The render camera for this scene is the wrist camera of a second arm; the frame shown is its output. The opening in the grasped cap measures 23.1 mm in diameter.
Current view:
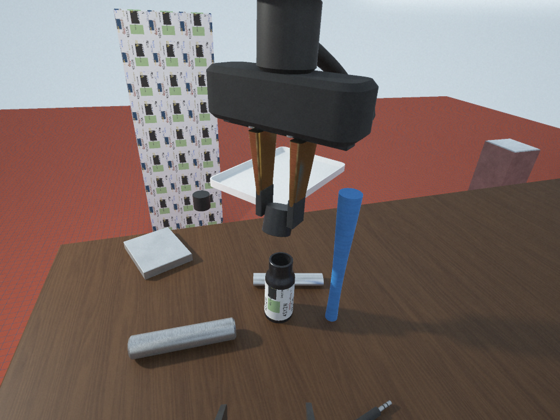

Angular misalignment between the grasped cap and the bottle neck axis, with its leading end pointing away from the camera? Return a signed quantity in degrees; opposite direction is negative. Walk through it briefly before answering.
If it were straight, the grasped cap would be seen about 56° from end-on
It's seen about 73° from end-on
Its upper end leans 73 - 56 = 17° farther from the camera, so its leading end points closer to the camera
Answer: -17
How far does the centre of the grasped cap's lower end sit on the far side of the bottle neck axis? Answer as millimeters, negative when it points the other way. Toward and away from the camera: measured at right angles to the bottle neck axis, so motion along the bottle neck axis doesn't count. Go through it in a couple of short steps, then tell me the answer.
Leading end at (276, 231), bottle neck at (281, 259)
Gap along the axis ≈ 30.0 mm
Pushed straight on, it lands at (275, 258)
Its miss has a component of 0.2 px farther from the camera
Scale that way ≈ 0.68 px/mm
Offset = 0.2 / 0.68 = 0.3 mm
Answer: +0.3
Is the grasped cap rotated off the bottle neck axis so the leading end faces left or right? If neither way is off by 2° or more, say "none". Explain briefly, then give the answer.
Leading end at (276, 231)
20 mm back along its center line: (280, 210)
If it were straight, that would be at (277, 212)
The difference has a component of 3.2 px right
At about 1.16 px/mm, that's 3.2 / 1.16 = 2.8 mm
Its upper end leans asin(2.8 / 20) = 8° that way, so its leading end points left
Answer: Left
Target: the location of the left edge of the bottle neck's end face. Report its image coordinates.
(269, 258)
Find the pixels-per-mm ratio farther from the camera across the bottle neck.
0.7
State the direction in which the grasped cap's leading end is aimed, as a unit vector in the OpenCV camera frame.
[-0.18, 0.96, 0.21]
